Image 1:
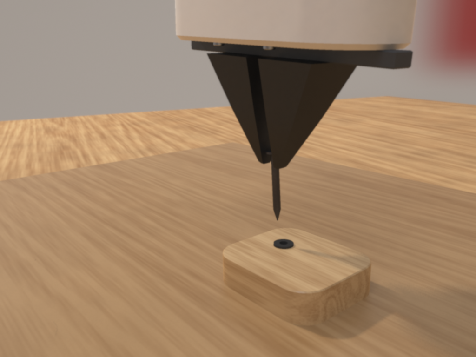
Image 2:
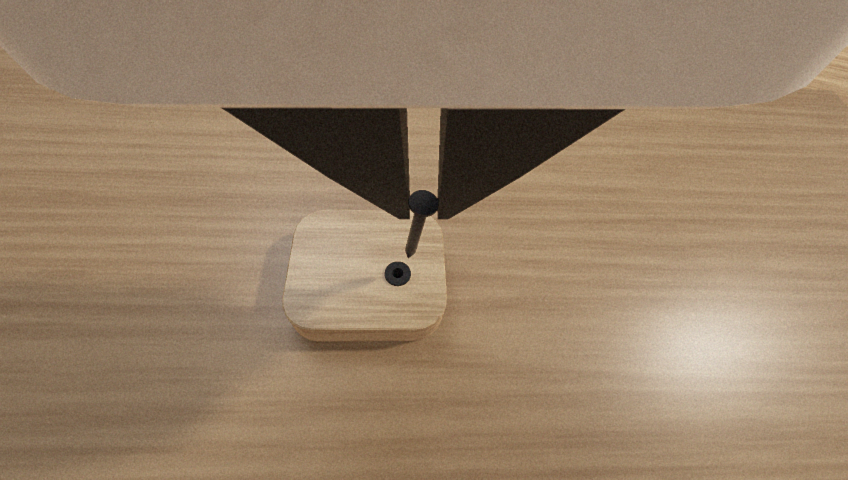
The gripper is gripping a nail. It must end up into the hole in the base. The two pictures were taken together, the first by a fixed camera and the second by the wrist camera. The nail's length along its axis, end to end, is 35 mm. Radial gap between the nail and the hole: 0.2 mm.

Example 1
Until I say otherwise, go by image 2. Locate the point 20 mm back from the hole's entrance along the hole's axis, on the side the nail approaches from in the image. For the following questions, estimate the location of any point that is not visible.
[398, 247]
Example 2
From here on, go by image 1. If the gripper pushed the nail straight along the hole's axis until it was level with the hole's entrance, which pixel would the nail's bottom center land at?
[277, 241]
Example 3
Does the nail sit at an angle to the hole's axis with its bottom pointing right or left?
Right
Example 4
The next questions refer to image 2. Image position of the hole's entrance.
[397, 272]
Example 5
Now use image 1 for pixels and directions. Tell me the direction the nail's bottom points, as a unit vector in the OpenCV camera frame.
[0.06, 0.98, 0.18]
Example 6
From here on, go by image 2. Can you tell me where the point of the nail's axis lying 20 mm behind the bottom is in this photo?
[416, 229]
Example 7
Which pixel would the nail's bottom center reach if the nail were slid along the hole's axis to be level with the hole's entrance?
[407, 271]
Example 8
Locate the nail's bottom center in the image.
[408, 257]
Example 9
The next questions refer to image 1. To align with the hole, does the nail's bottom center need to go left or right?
Right
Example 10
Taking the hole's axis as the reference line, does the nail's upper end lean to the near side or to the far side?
Far side
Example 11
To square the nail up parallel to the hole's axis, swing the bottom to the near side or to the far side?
Far side
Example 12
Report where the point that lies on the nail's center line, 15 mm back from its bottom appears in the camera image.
[276, 191]
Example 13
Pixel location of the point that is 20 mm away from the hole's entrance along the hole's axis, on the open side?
[283, 204]
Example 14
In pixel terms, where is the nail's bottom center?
[277, 220]
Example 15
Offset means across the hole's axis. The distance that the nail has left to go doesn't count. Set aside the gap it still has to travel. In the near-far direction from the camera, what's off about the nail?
It's too far from the camera.
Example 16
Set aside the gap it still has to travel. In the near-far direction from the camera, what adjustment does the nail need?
Move it nearer the camera.
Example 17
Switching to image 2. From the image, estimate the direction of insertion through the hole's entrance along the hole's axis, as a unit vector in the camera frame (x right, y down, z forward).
[-0.08, 0.51, 0.86]
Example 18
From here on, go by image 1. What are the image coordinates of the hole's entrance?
[283, 242]
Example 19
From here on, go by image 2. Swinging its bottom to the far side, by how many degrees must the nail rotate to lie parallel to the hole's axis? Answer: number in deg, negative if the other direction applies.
-1
